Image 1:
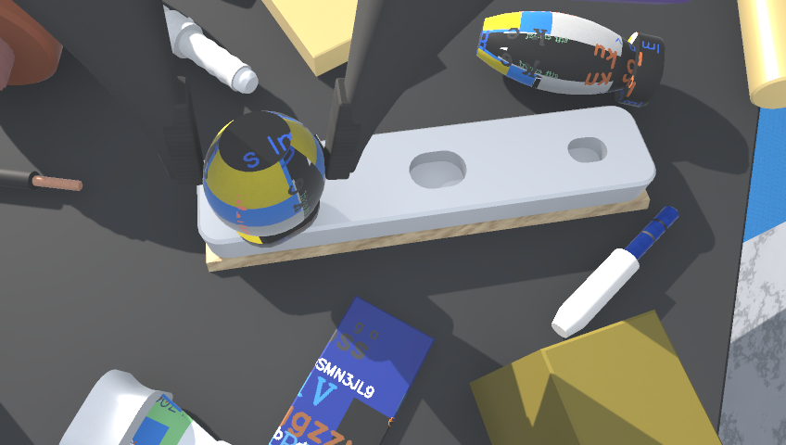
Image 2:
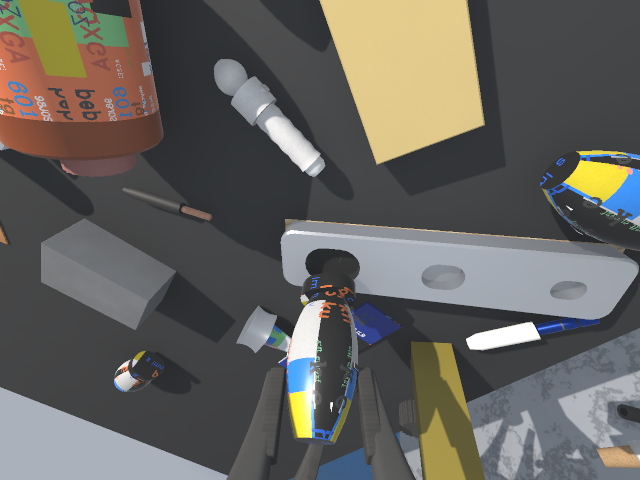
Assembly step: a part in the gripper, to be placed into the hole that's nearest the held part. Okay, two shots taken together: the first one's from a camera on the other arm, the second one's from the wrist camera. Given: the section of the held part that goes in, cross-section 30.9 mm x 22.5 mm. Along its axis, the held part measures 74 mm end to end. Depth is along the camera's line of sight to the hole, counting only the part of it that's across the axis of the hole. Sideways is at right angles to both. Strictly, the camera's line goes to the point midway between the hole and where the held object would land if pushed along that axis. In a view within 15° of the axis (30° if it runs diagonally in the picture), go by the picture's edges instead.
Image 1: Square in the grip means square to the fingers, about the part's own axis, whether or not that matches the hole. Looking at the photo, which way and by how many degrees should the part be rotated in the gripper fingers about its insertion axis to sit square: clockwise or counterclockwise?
clockwise, 25°
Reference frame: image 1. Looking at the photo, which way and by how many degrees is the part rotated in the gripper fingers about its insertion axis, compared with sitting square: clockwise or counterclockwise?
counterclockwise, 25°
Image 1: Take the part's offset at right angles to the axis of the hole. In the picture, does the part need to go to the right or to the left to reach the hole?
It needs to go to the right.
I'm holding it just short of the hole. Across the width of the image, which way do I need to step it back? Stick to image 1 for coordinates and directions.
To the right.
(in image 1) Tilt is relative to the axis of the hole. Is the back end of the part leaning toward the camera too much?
Yes
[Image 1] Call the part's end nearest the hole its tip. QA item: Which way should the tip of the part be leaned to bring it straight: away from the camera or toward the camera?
The tip should be leaned 16° toward the camera.
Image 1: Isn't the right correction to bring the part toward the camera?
No
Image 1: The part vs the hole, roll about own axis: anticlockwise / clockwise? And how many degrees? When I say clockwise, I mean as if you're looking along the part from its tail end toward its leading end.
23° anticlockwise
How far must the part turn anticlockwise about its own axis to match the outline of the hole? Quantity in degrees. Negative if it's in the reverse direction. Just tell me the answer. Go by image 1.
-23
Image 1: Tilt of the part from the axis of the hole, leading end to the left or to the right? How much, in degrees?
1° left
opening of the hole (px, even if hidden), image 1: (279, 190)
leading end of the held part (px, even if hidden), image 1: (277, 211)
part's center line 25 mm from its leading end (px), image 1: (271, 194)
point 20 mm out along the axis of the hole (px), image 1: (269, 160)
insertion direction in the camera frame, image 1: [-0.03, 0.44, 0.90]
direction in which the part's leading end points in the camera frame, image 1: [-0.14, 0.19, 0.97]
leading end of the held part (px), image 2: (329, 284)
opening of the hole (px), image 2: (332, 266)
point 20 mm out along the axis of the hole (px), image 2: (326, 288)
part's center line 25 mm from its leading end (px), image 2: (325, 324)
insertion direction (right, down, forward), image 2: [0.17, -0.48, 0.86]
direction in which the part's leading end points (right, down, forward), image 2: [0.10, -0.70, 0.70]
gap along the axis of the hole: 3 mm
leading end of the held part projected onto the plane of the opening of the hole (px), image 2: (329, 280)
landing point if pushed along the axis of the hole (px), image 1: (278, 215)
